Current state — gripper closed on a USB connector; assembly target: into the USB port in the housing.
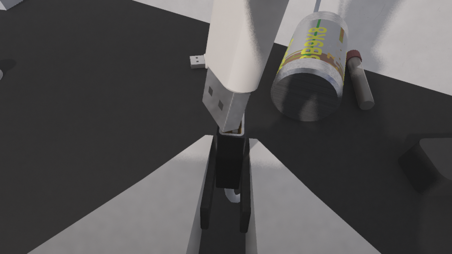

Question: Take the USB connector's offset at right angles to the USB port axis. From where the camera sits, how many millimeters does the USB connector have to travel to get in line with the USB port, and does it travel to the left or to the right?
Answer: 3 mm, to the right
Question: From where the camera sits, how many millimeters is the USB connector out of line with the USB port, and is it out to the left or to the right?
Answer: 3 mm, to the left
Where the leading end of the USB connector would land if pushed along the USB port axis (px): [219, 123]
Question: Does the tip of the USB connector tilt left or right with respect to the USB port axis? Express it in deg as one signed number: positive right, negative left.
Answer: -10
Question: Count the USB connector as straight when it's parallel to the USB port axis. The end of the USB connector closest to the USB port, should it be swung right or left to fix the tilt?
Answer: It should be swung right.
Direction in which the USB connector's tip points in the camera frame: [-0.20, 0.70, 0.68]
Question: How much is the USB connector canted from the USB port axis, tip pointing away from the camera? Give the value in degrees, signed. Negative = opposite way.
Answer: 1
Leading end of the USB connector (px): [219, 114]
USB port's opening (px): [232, 117]
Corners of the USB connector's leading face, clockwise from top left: [201, 101], [216, 98], [238, 129], [222, 133]
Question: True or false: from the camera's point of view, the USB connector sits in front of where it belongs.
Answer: True
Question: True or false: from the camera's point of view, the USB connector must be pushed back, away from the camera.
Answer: True
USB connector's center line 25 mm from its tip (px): [245, 10]
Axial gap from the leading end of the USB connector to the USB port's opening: 3 mm
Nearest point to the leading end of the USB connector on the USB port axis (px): [233, 108]
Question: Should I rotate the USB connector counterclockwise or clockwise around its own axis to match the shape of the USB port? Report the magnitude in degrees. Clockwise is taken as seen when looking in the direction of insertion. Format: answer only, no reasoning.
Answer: Clockwise, 33°
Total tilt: 10°
